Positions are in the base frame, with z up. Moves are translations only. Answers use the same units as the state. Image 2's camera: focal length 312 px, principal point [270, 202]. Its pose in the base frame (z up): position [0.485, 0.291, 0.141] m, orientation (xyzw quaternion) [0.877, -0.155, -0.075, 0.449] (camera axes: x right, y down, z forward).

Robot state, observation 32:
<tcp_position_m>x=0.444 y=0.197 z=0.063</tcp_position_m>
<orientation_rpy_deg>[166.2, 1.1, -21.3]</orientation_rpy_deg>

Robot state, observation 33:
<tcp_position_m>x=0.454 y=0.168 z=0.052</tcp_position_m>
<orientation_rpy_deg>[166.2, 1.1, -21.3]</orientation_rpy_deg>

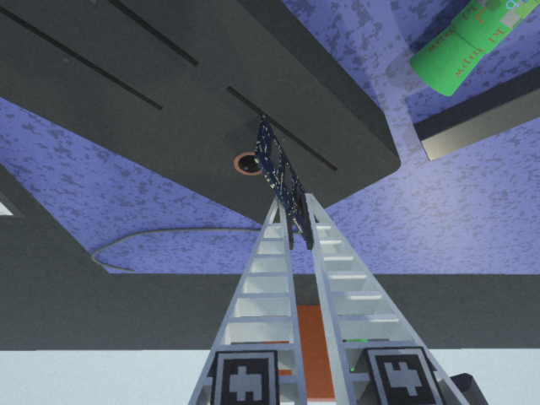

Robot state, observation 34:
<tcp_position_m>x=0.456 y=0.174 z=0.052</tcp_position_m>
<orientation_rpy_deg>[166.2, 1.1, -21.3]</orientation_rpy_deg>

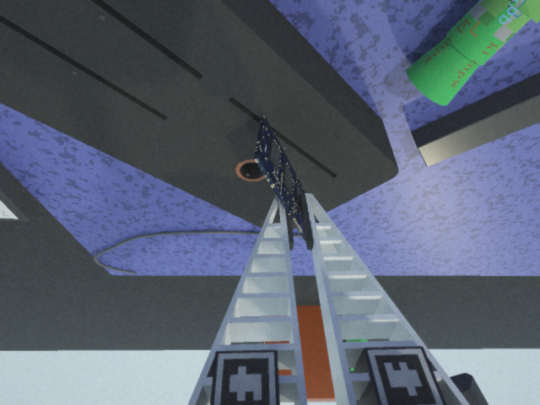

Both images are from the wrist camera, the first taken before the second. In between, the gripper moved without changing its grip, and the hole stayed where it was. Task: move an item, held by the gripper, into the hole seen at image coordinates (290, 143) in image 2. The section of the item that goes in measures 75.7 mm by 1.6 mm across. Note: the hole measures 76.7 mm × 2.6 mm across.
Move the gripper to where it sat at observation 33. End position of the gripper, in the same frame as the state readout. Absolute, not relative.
x=0.454 y=0.168 z=0.052
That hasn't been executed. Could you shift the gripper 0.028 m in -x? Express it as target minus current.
x=-0.028 y=0.000 z=0.000
